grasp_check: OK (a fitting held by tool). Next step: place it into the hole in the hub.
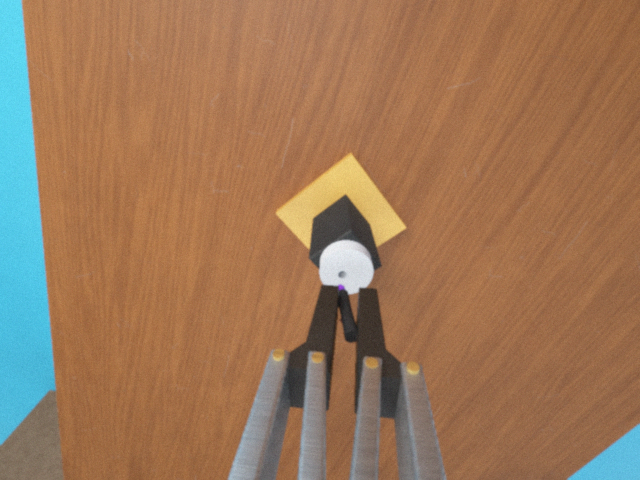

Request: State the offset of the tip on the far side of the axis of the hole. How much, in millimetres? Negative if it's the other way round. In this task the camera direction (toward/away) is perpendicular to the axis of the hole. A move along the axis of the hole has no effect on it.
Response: -0.3
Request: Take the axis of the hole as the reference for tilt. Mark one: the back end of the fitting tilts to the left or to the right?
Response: right
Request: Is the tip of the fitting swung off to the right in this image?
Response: No.
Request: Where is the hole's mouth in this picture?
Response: (342, 274)
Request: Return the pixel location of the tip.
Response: (340, 285)
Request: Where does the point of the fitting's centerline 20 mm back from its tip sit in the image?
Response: (345, 308)
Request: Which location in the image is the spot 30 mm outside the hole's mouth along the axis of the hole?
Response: (344, 307)
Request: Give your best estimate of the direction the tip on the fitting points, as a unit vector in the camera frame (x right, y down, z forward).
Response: [-0.08, -0.45, 0.89]
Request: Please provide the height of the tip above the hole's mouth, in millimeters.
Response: 11.6
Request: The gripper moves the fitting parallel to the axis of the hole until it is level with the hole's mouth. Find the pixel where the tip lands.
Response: (339, 274)
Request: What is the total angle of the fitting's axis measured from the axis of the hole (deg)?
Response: 6
